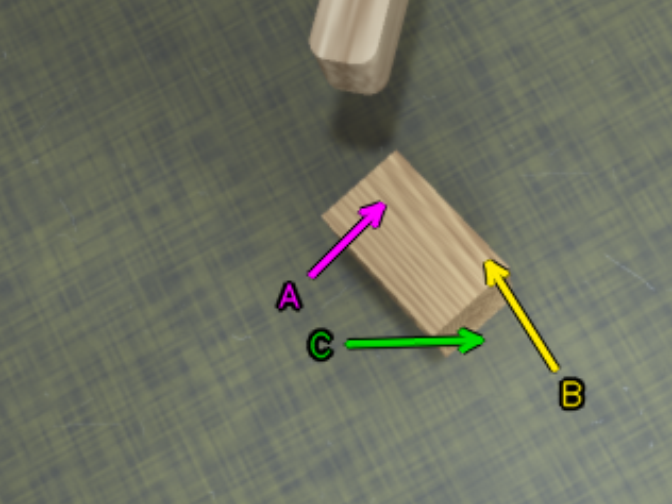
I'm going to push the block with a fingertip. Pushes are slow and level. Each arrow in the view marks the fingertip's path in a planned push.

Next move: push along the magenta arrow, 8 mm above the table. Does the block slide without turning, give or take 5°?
No.
